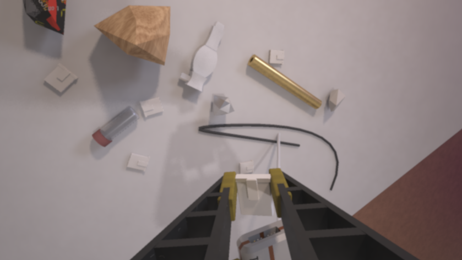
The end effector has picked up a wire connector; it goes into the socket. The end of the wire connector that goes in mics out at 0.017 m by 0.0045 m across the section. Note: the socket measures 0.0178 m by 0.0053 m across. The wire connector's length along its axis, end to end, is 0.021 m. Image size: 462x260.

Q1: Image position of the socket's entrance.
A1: (264, 234)
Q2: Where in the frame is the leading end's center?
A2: (257, 213)
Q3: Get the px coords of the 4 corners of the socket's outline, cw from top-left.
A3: (247, 237), (276, 226), (281, 231), (251, 243)
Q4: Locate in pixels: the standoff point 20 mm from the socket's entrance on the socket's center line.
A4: (258, 200)
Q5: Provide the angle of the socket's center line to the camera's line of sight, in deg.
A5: 54 degrees
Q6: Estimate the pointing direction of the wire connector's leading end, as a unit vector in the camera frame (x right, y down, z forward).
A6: [0.13, 0.96, 0.25]
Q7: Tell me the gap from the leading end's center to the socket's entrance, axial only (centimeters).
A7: 1.2 cm
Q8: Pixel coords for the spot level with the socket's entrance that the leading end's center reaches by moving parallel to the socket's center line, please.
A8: (260, 232)
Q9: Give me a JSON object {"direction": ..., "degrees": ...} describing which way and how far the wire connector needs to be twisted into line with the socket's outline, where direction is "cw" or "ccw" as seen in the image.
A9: {"direction": "ccw", "degrees": 37}
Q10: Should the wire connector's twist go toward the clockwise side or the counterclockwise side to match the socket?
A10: counterclockwise
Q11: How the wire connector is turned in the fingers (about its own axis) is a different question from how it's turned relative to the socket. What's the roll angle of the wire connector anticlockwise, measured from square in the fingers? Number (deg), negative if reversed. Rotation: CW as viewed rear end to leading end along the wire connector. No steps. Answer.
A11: -15
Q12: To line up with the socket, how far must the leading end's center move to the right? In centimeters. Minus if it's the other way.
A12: 0.2
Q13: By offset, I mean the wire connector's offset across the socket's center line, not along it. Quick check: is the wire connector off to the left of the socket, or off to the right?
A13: It's off to the left.
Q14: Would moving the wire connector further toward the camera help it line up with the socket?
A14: Yes
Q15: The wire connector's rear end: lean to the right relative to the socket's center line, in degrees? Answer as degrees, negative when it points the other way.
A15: 2
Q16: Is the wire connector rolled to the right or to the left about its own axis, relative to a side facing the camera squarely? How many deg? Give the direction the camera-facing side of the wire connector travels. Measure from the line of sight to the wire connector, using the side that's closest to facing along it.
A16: left, 16 degrees
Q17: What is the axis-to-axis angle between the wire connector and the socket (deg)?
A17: 3 degrees
